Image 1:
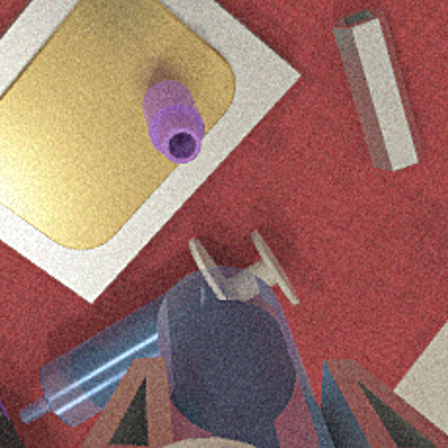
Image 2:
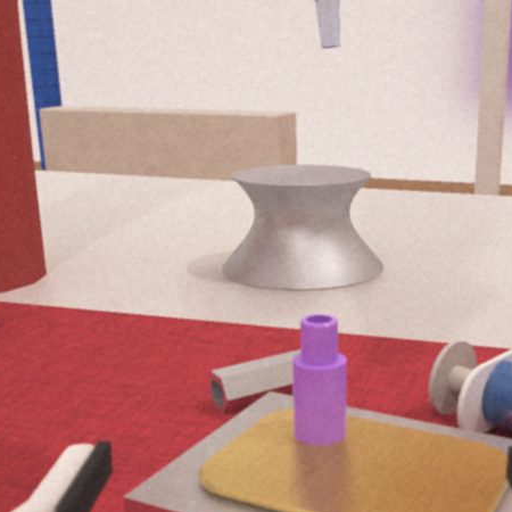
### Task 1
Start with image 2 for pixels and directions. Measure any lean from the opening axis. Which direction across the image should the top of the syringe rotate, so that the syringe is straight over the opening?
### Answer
Right
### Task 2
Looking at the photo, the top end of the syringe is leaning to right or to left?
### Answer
left
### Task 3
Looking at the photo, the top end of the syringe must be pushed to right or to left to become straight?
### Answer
right
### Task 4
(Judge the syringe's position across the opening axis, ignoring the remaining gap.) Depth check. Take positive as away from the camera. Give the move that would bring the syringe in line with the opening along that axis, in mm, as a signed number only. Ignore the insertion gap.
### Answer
+1.6
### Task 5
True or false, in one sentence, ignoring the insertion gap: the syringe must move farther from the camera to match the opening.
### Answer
True, it must move farther from the camera.
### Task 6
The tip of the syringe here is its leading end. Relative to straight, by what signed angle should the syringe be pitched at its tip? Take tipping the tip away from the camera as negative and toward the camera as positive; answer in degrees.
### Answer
+5.0°
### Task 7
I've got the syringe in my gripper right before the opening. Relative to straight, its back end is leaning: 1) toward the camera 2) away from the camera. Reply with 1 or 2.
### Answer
1
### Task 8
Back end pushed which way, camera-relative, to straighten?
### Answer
Away from the camera.
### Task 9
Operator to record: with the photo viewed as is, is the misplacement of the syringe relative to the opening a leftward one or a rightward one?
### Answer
Rightward
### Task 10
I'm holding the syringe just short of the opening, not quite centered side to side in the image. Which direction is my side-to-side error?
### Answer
Rightward.
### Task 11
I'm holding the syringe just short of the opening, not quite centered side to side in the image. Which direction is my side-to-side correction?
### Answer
Leftward.
